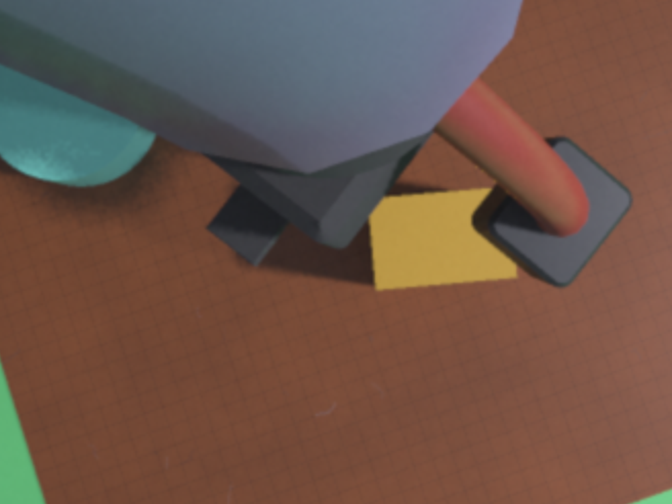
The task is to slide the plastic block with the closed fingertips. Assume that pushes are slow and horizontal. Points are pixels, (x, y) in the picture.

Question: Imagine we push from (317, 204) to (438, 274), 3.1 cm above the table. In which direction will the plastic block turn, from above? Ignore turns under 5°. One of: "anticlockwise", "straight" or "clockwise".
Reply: anticlockwise
